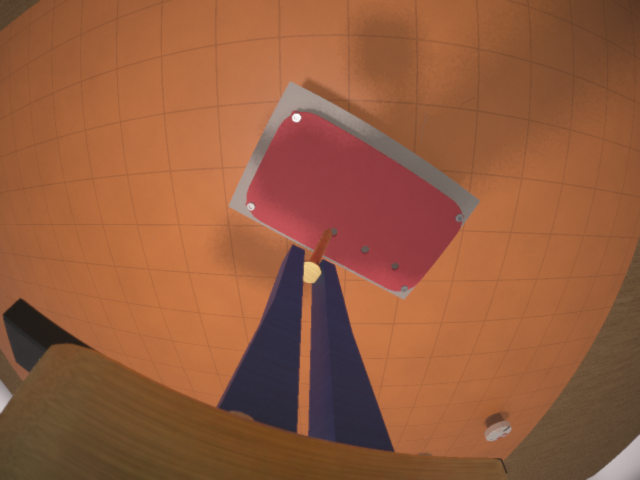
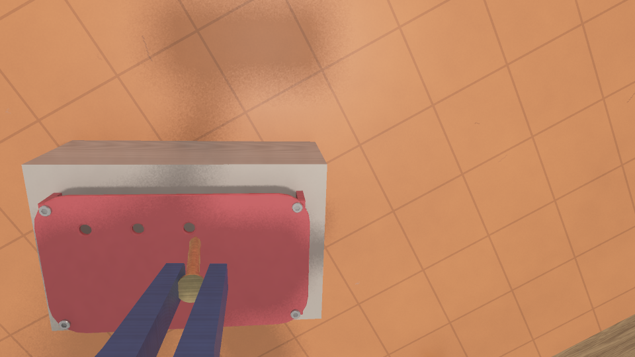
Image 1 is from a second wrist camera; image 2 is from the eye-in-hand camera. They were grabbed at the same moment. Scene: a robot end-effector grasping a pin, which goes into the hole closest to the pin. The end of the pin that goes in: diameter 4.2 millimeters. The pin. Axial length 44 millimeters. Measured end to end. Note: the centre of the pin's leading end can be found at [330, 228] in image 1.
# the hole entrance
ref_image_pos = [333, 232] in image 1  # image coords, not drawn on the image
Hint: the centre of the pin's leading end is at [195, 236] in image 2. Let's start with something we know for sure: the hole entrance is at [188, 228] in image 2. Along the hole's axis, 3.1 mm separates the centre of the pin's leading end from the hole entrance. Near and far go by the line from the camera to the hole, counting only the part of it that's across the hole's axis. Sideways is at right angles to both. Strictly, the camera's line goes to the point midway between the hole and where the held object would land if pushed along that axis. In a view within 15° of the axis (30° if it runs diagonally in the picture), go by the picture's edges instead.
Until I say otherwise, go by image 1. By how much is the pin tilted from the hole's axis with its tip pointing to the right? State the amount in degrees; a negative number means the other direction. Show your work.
Tip at [330, 228]
30 mm back along its center line: [317, 255]
If it were straight, that would be at [327, 256]
The difference has a component of 10.4 px to the left
At about 2.45 px/mm, that's 10.4 / 2.45 = 4.2 mm
Its rear end leans asin(4.2 / 30) = 8° that way, so its tip points to the right
Final answer: 8
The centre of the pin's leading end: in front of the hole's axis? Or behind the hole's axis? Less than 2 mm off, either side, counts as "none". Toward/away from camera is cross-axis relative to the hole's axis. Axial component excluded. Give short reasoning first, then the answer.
Image 1: tip at [330, 228], hole at [333, 232]
Image 2: tip at [195, 236], hole at [188, 228]
Let g be the gap along the axis, d the offset away from image 1's camera, and s the offset to the right in image 1
s ≈ -1.6 mm
In image 1 it looks -1.9 mm out along the axis: 0.4 g + 0.92 d + 0.01 s = -1.9
In image 2 it looks 2.2 mm out along the axis: 0.43 g - 0.59 d + 0.69 s = 2.2
Solving: g = 3.1 mm, d = -3.4 mm
Final answer: In front
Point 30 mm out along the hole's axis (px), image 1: [331, 260]
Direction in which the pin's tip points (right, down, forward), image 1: [0.23, -0.40, 0.89]
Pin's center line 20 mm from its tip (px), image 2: [194, 257]
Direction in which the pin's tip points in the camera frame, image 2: [-0.25, -0.23, 0.94]
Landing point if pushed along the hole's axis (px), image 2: [196, 233]
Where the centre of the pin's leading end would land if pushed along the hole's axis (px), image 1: [330, 226]
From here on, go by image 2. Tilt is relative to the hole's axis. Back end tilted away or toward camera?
toward
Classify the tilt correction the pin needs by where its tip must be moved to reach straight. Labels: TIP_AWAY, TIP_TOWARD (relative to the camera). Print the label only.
TIP_TOWARD
